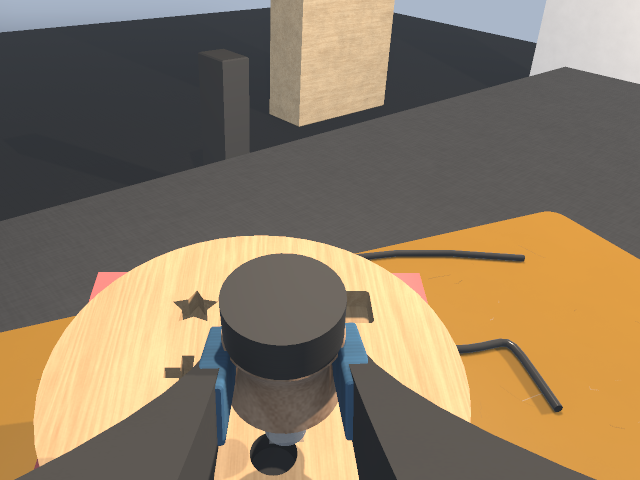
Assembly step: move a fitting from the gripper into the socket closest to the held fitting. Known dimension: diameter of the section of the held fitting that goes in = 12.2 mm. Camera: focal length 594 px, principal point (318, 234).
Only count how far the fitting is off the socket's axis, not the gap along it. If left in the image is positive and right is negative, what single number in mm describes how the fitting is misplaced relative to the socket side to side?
-3.2 mm
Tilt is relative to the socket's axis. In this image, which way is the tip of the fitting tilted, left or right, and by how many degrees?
Right, 2 degrees
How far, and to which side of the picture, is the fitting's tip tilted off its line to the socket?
2° to the right
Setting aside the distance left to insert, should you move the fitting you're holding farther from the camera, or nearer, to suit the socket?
Nearer
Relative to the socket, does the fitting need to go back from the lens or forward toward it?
Forward toward the lens, 3.9 mm.
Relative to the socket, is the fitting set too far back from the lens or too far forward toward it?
Too far back from the lens, 3.9 mm.
